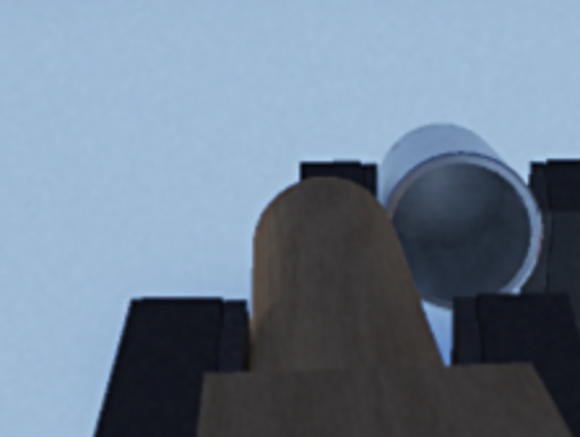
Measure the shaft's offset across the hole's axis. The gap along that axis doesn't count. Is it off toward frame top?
No
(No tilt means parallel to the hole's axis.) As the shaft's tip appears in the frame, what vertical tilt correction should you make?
Tip tilted down
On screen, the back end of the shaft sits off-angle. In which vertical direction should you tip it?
Up
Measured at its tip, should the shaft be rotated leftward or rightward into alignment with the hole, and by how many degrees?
Rightward, 4°
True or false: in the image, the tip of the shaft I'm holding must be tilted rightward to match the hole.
True
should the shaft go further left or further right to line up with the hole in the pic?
further right
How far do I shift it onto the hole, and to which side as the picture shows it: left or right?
17 mm to the right
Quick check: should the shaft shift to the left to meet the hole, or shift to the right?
It should shift to the right.
